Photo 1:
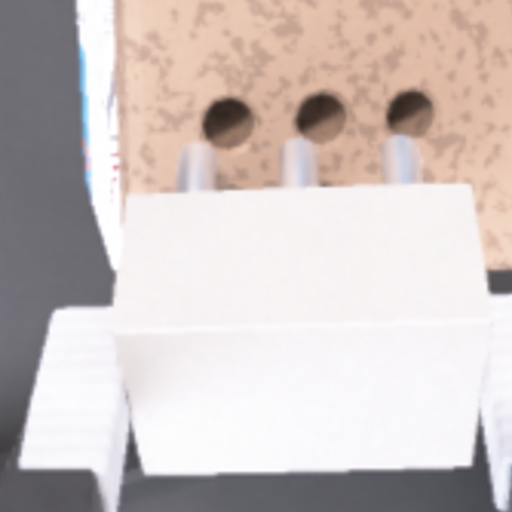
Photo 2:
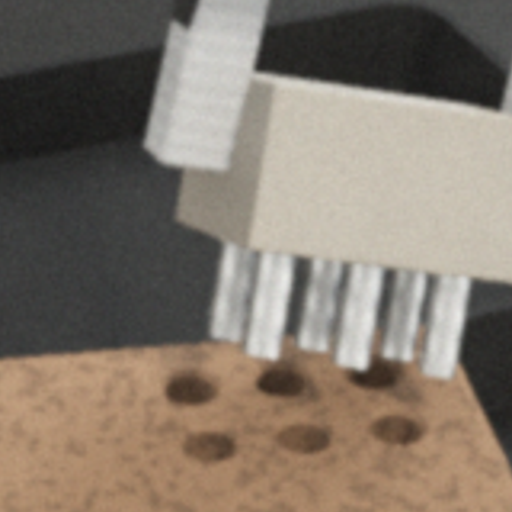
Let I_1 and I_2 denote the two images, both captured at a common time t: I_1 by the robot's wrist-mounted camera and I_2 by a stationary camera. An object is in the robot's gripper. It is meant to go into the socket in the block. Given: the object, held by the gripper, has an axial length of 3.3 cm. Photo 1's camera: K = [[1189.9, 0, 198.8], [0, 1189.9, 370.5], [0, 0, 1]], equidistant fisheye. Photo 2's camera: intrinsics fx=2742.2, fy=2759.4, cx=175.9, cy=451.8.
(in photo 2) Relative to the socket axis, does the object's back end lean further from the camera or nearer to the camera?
Further

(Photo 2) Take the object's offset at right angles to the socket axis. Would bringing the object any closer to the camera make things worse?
No

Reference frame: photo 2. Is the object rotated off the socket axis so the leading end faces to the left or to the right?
Left

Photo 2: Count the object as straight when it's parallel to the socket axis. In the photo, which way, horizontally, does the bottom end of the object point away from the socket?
Left

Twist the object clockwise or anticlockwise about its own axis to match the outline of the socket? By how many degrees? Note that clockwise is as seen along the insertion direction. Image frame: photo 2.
Clockwise, 6°

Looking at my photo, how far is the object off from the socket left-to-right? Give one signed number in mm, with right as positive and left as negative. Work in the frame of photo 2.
+4.2 mm

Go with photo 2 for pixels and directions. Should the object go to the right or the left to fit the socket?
It should go to the left.
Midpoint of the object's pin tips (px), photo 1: (300, 190)
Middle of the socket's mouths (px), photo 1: (322, 165)
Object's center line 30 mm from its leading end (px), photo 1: (304, 383)
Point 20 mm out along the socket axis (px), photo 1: (370, 216)
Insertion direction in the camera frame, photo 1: [-0.18, -0.44, 0.88]
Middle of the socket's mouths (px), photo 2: (292, 406)
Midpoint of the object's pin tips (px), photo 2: (330, 355)
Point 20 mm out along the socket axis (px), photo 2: (302, 272)
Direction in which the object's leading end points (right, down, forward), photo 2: [-0.16, 0.97, 0.16]
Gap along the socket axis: 6.7 mm
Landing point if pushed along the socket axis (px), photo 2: (326, 399)
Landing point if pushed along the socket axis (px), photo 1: (286, 174)

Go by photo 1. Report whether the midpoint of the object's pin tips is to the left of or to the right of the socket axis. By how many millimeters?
Left, 4.6 mm

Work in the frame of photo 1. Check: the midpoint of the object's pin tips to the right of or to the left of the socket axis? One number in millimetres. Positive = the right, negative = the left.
-4.6
